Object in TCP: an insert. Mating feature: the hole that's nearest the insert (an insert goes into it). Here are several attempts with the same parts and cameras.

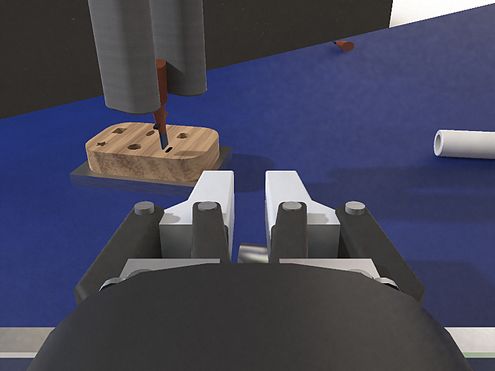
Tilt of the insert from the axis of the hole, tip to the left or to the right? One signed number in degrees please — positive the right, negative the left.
+3
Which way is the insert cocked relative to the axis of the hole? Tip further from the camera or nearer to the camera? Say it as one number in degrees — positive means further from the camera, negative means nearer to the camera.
+6
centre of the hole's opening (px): (168, 149)
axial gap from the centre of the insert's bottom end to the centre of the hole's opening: 3.0 mm

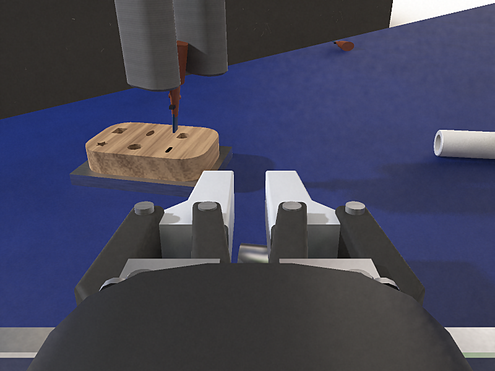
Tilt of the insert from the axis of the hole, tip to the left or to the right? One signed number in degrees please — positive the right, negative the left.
-4
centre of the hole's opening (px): (168, 149)
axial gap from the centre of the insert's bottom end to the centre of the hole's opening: 10.1 mm

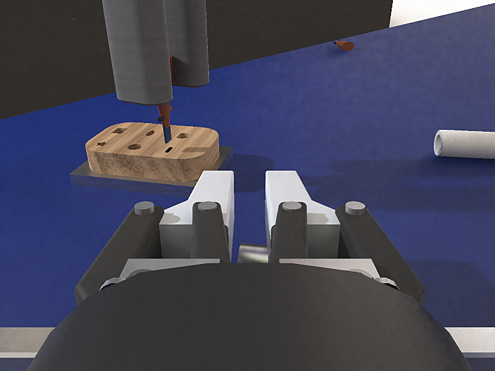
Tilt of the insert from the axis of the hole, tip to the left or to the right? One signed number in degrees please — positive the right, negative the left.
+1
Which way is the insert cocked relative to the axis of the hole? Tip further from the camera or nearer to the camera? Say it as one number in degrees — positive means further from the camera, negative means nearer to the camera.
0
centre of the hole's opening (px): (168, 149)
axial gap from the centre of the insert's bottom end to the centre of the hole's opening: 4.1 mm

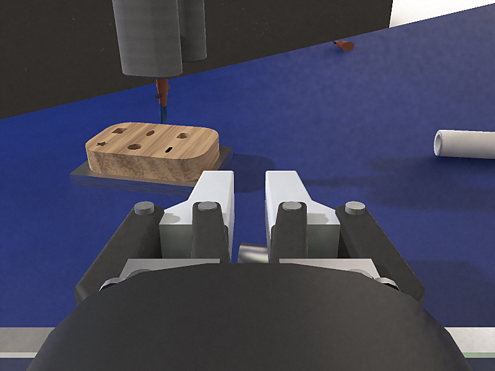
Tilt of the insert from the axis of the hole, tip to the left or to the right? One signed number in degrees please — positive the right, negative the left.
-4
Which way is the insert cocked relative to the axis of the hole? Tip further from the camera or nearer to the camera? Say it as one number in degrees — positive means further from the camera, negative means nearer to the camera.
-2
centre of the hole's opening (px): (168, 149)
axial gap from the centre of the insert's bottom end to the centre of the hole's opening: 13.8 mm

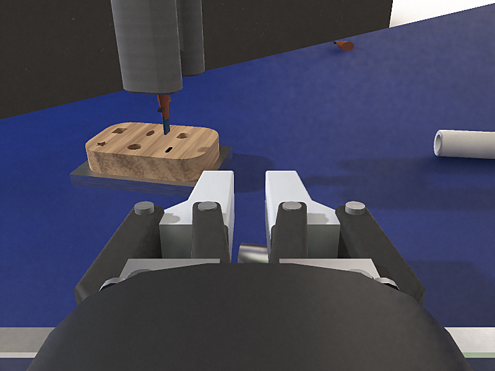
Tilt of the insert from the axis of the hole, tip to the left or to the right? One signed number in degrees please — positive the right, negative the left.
0
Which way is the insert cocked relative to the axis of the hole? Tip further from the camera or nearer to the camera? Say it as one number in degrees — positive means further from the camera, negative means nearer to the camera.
0
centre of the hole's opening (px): (168, 149)
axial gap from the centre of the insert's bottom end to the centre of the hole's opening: 7.9 mm

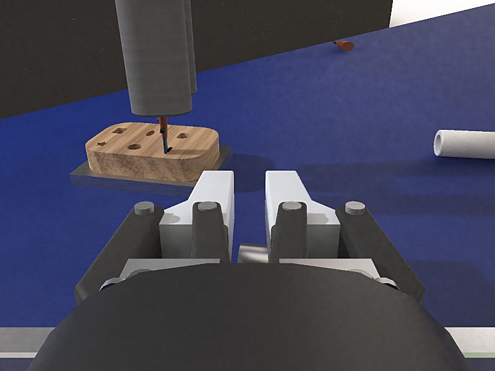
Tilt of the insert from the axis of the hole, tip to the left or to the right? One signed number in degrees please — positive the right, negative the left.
-1
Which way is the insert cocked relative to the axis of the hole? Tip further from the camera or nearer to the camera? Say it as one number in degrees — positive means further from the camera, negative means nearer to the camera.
+3
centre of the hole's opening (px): (168, 149)
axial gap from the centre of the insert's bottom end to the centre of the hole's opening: 0.3 mm

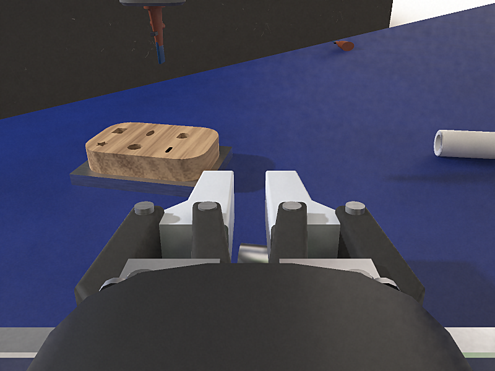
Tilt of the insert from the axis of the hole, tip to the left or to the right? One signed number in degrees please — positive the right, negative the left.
+2
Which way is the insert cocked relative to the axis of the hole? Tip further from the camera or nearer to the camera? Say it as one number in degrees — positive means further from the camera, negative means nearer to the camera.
0
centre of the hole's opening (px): (168, 149)
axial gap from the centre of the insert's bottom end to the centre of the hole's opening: 37.3 mm

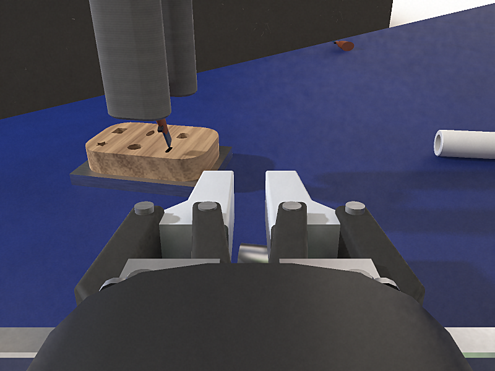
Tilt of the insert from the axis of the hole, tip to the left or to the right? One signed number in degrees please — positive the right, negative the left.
+12
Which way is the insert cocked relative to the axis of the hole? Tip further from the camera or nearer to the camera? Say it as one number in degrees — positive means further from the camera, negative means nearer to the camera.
+18
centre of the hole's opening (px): (168, 149)
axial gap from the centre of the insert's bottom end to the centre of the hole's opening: 4.4 mm
